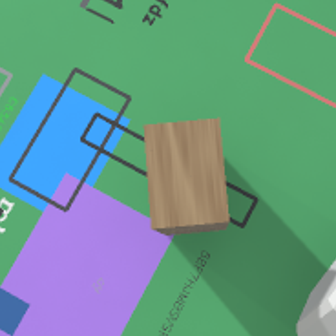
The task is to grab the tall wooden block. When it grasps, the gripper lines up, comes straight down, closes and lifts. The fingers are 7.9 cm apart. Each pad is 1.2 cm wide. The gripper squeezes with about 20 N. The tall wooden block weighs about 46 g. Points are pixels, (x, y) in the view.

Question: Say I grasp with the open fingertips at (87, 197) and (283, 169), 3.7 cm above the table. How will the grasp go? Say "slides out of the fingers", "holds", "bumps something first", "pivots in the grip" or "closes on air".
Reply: holds
